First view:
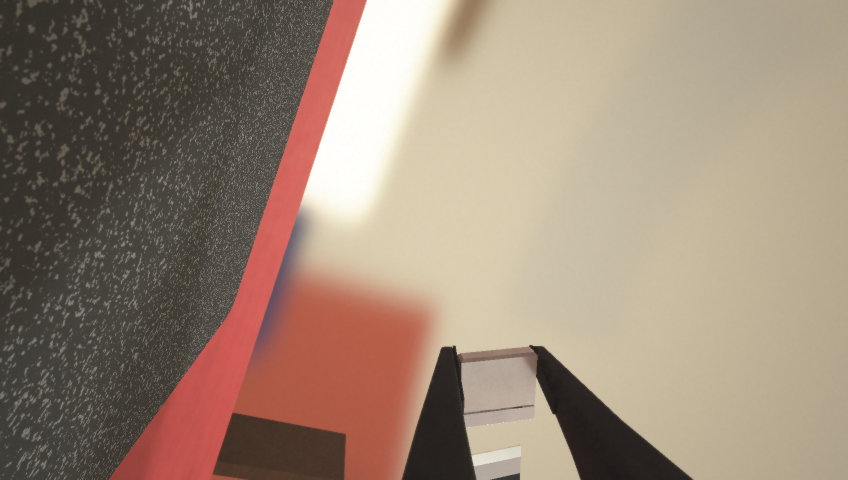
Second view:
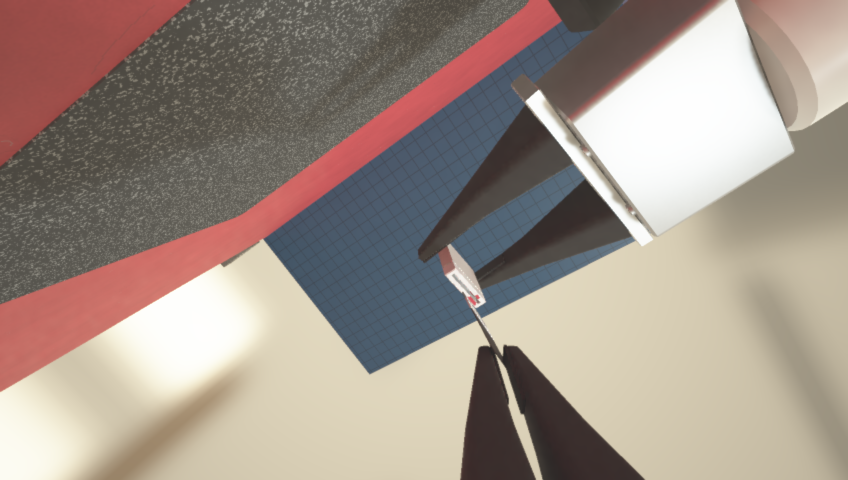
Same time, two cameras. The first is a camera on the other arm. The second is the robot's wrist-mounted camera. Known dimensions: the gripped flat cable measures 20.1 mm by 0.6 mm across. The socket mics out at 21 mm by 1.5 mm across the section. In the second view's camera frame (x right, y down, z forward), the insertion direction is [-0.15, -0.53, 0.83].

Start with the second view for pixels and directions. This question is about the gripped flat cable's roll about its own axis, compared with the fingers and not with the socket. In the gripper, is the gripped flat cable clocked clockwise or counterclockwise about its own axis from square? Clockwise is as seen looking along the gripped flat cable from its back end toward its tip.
counterclockwise
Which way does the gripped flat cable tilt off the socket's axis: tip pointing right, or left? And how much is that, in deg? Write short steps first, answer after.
Tip at (473, 307)
30 mm back along its center line: (503, 363)
If it were straight, that would be at (496, 370)
The difference has a component of 8.7 px right
At about 3.04 px/mm, that's 8.7 / 3.04 = 2.9 mm
Its back end leans asin(2.9 / 30) = 6° that way, so its tip points left
Answer: 6 deg left
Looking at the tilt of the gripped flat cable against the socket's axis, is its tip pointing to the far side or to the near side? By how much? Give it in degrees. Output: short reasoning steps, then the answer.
Tip at (473, 307)
30 mm back along its center line: (503, 363)
If it were straight, that would be at (496, 370)
The difference has a component of 3.3 px to the near side
At about 1.9 px/mm, that's 3.3 / 1.9 = 1.7 mm
Its back end leans asin(1.7 / 30) = 3° that way, so its tip points to the far side
Answer: 3 deg to the far side
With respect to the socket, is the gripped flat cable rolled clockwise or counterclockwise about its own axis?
clockwise
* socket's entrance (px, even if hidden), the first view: (495, 419)
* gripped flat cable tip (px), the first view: (493, 450)
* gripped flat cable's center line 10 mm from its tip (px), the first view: (493, 478)
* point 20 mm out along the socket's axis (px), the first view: (493, 470)
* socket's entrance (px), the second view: (466, 289)
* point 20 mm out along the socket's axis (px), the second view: (478, 323)
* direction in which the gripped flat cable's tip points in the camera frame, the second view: [-0.22, -0.45, 0.87]
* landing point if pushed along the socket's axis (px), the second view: (466, 288)
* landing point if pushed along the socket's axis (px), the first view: (494, 419)
